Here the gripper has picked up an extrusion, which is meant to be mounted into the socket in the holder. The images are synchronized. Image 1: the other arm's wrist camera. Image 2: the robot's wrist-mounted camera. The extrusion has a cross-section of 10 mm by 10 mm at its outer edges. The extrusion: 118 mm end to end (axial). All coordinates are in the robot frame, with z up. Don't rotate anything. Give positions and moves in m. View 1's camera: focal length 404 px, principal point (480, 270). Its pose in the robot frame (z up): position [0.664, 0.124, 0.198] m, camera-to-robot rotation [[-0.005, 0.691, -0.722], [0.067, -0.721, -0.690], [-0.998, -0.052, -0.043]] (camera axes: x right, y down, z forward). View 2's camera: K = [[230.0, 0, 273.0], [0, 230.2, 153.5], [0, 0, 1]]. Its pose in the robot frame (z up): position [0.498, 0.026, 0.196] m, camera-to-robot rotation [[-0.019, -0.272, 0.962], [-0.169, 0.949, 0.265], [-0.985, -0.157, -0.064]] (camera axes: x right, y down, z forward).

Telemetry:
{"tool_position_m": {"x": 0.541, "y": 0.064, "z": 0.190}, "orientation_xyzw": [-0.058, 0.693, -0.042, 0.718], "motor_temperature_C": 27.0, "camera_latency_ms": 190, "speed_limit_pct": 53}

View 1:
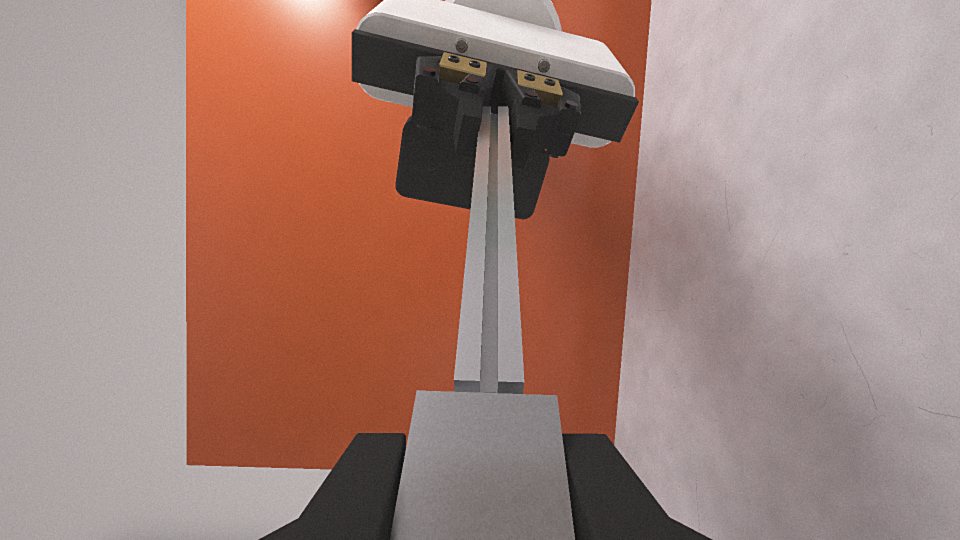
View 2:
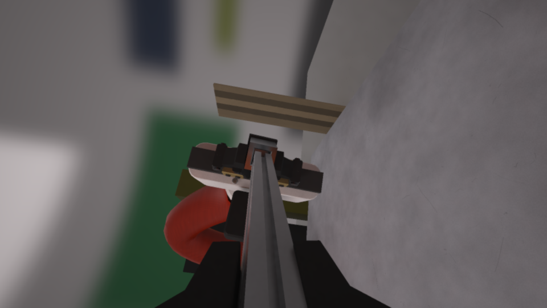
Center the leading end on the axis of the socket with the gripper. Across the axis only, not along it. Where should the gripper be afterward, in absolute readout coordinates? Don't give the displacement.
{"x": 0.541, "y": 0.064, "z": 0.190}

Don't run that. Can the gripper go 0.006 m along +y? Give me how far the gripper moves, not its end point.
{"x": 0.000, "y": 0.006, "z": 0.000}
